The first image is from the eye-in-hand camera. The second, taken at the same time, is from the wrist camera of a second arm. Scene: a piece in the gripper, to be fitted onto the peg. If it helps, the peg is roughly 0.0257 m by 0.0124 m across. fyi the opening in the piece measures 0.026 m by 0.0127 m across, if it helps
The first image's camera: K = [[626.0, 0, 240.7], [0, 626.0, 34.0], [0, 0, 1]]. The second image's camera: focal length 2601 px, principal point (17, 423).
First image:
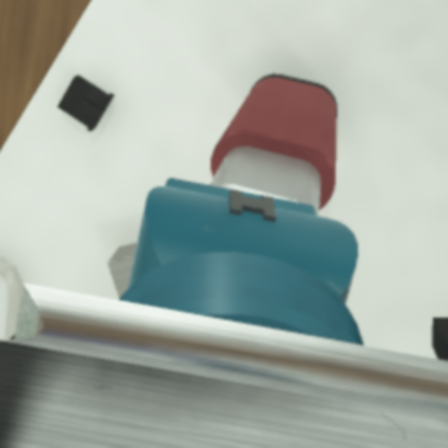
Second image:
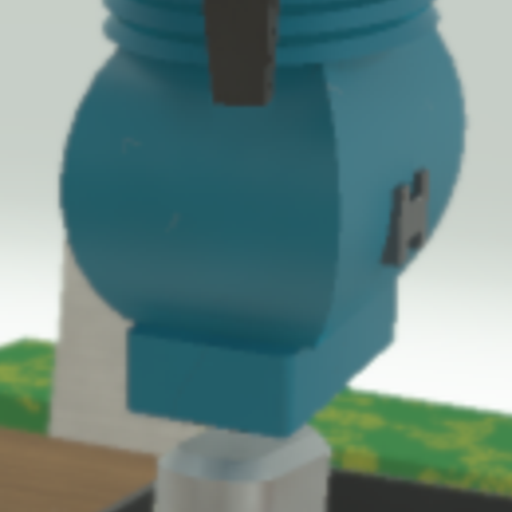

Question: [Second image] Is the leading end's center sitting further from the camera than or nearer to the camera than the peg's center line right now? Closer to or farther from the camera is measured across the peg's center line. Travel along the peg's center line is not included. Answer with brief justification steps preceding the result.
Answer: The second image: leading end at (265, 376), peg at (247, 437)
The first image: leading end at (233, 230), peg at (256, 222)
Let g be the gap along the axis, d the offset away from the second image's camera, and s the offset to the right in the second image
s ≈ 1.2 mm
In the second image it looks 6.4 mm out along the axis: 0.98 g + 0.22 d = 6.4
In the first image it looks -4.2 mm across the axis (right is positive): -0.91 d - 0.42 s = -4.2
Solving: g = 5.6 mm, d = 4.1 mm
Answer: further
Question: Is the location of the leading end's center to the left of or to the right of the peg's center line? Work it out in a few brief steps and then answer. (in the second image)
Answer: Leading end at (265, 376), peg at (247, 437)
Gap along the axis ≈ 5.6 mm
Pushed straight on, it lands at (260, 430)
Its miss has a component of 12.0 px to the right
Scale that way ≈ 9.9 px/mm
Offset = 12.0 / 9.9 = 1.2 mm
Answer: right
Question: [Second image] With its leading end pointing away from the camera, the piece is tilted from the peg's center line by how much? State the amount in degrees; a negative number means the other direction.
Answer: 10
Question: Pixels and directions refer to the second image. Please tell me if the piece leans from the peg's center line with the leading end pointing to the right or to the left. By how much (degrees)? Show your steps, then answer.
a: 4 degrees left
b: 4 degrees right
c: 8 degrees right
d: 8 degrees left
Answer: Leading end at (265, 376)
20 mm back along its center line: (268, 186)
If it were straight, that would be at (283, 180)
The difference has a component of 14.1 px to the left
At about 10.1 px/mm, that's 14.1 / 10.1 = 1.4 mm
Its back end leans asin(1.4 / 20) = 4° that way, so its leading end points to the right
Answer: b
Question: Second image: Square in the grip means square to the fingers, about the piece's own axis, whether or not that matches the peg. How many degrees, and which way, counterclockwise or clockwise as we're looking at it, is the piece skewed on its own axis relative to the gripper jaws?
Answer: 14 degrees clockwise
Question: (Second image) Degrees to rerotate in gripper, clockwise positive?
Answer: -14°
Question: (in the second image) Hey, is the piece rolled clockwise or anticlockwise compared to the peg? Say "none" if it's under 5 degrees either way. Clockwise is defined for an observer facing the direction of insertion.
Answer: none
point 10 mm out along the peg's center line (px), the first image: (250, 244)
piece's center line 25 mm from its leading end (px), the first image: (234, 303)
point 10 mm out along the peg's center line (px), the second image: (256, 340)
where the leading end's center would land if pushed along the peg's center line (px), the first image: (237, 218)
